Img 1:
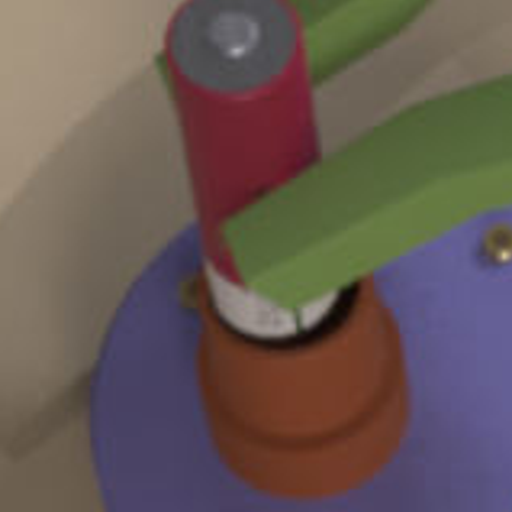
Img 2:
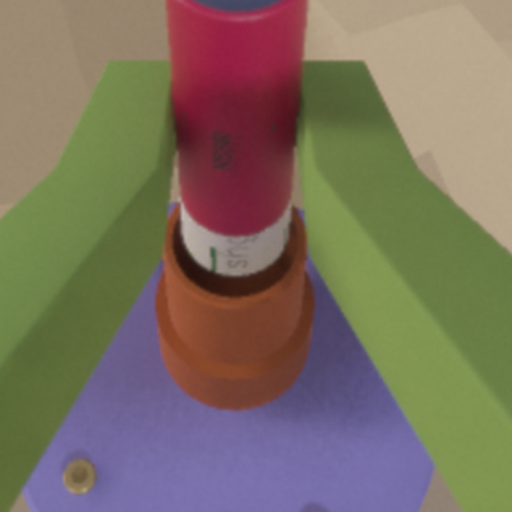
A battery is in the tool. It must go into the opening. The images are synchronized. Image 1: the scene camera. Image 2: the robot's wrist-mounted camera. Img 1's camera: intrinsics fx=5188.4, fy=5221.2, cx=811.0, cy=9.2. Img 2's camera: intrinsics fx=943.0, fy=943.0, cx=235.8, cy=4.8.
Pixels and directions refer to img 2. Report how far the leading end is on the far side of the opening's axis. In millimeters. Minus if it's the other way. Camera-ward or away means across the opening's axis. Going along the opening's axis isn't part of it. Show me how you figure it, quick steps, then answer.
Img 2: leading end at [235, 227], opening at [235, 238]
Img 1: leading end at [274, 280], opening at [284, 283]
Let g be the gap along the axis, d the offset away from img 2's camera, and s the offset to the right in img 2
s ≈ 0.1 mm
In img 2 it looks 1.4 mm out along the axis: 0.5 g + 0.87 d = 1.4
In img 1 it looks 0.5 mm out along the axis: 0.5 g - 0.14 d + 0.86 s = 0.5
Solving: g = 1.1 mm, d = 1.0 mm
Answer: 1.0

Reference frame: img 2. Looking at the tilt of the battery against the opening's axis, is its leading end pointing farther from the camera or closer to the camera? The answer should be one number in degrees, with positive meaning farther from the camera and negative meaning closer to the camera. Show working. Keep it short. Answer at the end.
If it were straight, the battery would be seen about 30° from end-on
It's seen about 30° from end-on
Its rear end leans 30 - 30 = 0°
Answer: 0
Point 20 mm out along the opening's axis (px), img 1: [267, 191]
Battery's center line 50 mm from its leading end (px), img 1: [233, 38]
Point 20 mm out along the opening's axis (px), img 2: [235, 153]
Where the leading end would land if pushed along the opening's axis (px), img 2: [235, 231]
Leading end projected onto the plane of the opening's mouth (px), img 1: [275, 285]
